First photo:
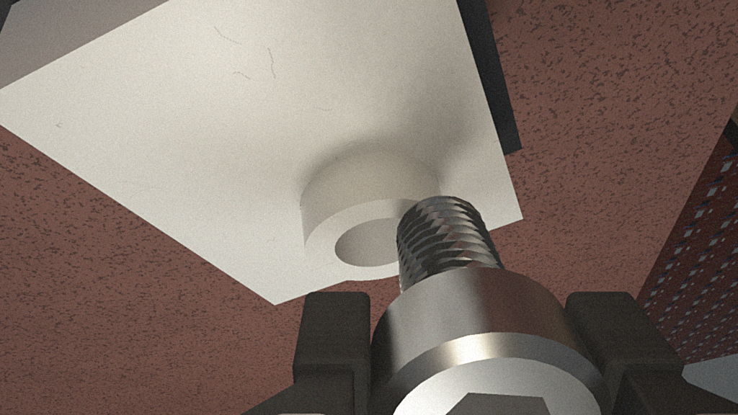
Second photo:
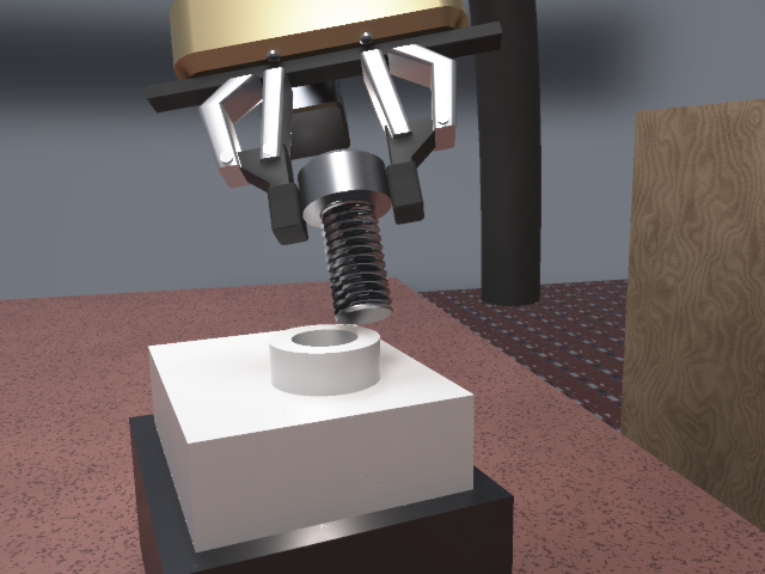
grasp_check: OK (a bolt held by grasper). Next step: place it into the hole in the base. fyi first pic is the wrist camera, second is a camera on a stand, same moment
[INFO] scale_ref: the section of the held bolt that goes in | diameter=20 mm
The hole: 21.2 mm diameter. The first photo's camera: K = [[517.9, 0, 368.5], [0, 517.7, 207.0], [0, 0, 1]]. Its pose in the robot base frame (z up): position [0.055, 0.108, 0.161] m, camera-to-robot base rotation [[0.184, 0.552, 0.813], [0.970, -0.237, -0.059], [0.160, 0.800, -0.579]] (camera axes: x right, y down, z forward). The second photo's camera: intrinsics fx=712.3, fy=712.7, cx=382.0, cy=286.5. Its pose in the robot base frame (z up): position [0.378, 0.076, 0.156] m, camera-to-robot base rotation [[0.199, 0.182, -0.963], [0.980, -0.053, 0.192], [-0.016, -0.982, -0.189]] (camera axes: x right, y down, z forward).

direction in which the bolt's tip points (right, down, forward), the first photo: [0.00, -0.43, 0.90]
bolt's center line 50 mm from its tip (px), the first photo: [486, 411]
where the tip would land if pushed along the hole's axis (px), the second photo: [365, 330]
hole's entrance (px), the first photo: [379, 244]
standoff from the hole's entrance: 4.7 mm
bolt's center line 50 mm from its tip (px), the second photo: [342, 180]
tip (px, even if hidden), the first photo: [439, 234]
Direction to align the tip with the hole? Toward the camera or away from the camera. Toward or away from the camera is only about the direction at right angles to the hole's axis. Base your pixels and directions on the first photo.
away
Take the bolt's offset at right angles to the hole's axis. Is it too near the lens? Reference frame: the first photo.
Yes
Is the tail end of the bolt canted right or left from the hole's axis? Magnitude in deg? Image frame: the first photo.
left, 3°
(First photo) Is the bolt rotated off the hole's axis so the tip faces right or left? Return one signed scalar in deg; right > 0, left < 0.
3
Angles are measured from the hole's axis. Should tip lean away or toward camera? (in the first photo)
toward
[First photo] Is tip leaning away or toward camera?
away
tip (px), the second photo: [364, 316]
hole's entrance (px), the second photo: [324, 337]
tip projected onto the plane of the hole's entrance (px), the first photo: [434, 216]
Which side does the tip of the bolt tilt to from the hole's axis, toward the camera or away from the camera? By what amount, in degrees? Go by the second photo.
toward, 29°
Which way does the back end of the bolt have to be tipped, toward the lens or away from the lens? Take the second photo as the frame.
Toward the lens
